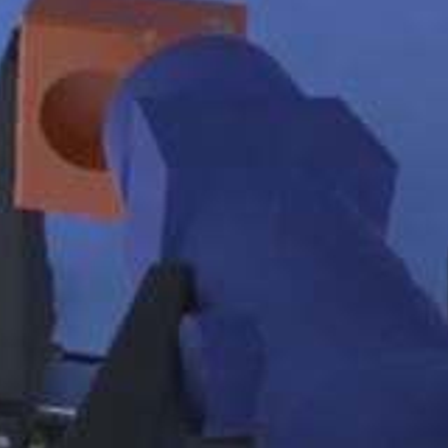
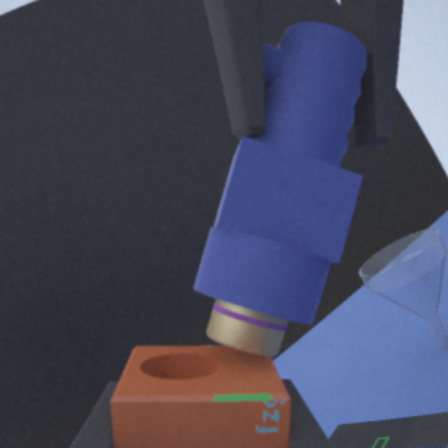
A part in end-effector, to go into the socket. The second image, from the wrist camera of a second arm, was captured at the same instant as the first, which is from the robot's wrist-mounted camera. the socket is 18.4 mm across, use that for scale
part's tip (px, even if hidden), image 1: (188, 103)
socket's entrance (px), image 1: (95, 121)
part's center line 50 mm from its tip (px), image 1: (289, 277)
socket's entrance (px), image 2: (180, 365)
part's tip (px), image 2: (241, 344)
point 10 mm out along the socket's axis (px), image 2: (179, 322)
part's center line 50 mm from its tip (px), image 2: (298, 144)
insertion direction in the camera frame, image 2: [0.01, 0.97, 0.23]
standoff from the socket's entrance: 2.7 mm
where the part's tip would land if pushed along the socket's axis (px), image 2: (241, 355)
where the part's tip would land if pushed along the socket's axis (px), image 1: (189, 95)

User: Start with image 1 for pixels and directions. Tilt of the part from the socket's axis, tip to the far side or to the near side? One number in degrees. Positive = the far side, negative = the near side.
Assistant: 8

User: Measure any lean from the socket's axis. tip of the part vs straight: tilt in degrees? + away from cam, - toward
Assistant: +8°

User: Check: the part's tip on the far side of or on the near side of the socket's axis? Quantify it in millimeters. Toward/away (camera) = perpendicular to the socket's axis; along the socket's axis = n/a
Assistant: near side, 8.6 mm

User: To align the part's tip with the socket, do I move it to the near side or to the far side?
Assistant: far side

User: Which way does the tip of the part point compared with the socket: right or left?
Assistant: Left

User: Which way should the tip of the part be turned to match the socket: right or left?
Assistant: Right

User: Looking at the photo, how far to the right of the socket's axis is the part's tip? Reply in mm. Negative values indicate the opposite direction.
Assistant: 13.4

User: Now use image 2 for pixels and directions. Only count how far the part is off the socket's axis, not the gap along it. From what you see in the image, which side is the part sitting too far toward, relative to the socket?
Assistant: The right
